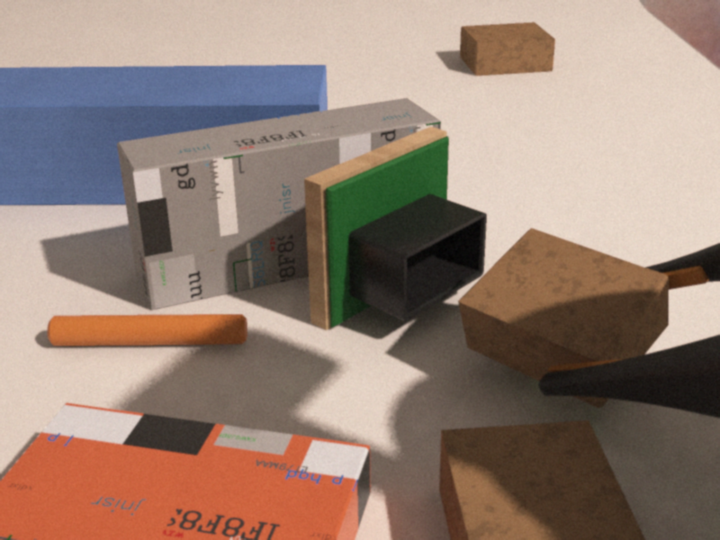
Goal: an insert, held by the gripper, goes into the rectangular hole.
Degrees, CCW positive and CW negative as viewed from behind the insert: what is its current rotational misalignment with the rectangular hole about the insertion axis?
16°
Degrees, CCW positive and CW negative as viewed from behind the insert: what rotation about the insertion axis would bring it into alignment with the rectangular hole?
-16°
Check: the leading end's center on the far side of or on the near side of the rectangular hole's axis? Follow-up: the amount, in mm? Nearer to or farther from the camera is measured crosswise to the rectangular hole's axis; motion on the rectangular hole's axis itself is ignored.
2.5 mm to the near side
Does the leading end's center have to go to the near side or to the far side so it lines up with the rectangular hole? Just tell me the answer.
Far side
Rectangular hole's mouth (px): [446, 265]
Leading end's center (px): [497, 286]
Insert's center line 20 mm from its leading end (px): [554, 309]
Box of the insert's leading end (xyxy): [458, 230, 532, 342]
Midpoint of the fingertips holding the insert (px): [591, 330]
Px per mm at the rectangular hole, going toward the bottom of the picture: 3.2
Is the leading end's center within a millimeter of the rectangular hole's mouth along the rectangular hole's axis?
No
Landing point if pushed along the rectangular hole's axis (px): [442, 264]
